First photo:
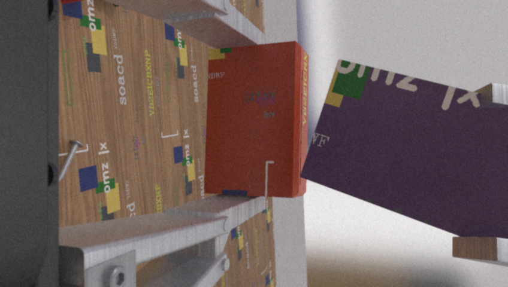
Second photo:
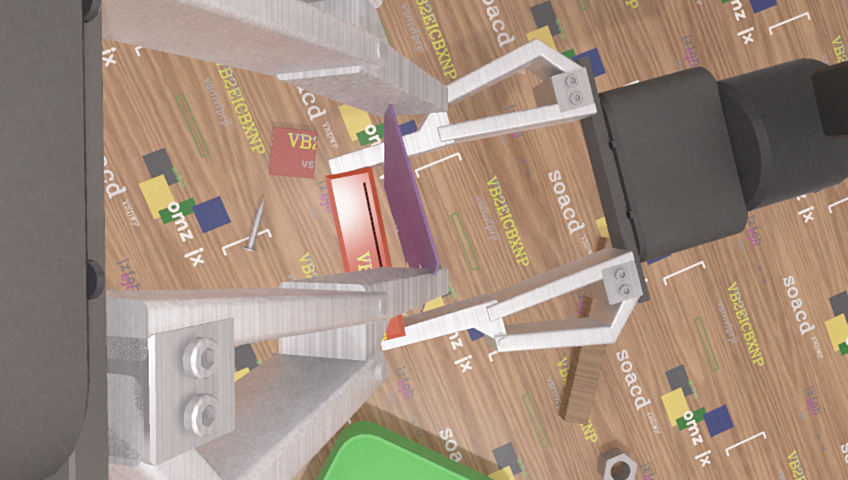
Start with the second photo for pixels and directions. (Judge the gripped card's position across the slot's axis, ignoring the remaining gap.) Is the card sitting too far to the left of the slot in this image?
No

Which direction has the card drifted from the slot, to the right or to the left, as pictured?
It has drifted to the right.

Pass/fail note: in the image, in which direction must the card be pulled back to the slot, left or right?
Left

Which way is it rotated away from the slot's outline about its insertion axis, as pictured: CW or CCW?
CCW

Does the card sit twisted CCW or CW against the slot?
It sits twisted 3° CCW.

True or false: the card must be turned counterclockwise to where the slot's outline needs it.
False

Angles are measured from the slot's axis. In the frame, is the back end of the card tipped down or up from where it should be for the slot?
up

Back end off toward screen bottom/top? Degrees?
Toward screen top, 18°

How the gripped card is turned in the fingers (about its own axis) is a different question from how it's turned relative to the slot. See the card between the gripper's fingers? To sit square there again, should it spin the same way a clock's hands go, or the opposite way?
It should spin the same way as a clock's hands, by 15°.

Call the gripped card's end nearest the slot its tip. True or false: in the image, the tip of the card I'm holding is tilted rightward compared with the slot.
True

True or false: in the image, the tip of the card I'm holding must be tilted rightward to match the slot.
False
